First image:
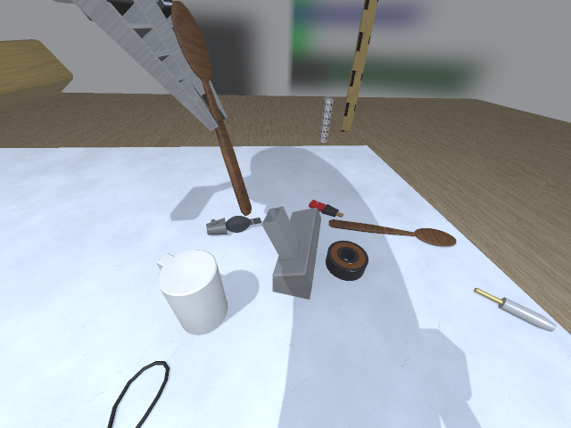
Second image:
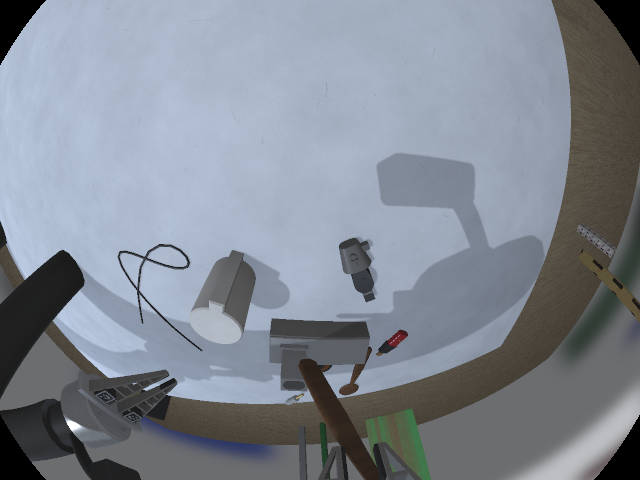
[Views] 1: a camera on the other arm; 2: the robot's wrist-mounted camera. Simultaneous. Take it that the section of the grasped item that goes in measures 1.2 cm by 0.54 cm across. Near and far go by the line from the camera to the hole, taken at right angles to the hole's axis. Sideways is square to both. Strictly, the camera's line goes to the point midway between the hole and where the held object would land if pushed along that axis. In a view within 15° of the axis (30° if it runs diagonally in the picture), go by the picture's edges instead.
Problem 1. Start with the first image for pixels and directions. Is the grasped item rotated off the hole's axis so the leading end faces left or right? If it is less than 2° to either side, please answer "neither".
Left
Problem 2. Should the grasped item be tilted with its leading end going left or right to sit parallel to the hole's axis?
Right
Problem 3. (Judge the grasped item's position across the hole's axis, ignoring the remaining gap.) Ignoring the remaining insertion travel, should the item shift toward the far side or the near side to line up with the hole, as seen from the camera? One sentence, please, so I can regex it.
It should shift toward the near side.
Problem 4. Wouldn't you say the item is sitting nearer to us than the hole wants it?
No
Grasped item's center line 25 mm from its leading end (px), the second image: (319, 388)
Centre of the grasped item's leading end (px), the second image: (305, 360)
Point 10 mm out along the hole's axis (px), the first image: (266, 203)
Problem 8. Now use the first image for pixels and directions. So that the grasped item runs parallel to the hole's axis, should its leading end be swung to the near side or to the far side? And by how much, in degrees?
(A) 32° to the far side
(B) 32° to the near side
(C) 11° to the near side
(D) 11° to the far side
D
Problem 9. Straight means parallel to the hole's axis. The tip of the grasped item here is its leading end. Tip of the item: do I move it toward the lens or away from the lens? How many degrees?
Away from the lens, 11°
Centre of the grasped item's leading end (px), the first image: (248, 214)
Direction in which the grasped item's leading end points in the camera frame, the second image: [-0.35, -0.18, 0.92]
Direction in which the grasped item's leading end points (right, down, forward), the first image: [0.24, 0.92, 0.31]
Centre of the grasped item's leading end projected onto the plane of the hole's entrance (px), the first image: (248, 215)
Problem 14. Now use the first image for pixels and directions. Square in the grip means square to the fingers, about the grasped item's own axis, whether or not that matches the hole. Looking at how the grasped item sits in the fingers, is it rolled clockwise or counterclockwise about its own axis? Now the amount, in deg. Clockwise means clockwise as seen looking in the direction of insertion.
7° clockwise
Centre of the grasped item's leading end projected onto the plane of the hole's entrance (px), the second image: (305, 359)
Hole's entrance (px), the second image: (294, 385)
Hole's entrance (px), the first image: (272, 214)
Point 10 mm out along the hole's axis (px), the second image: (294, 395)
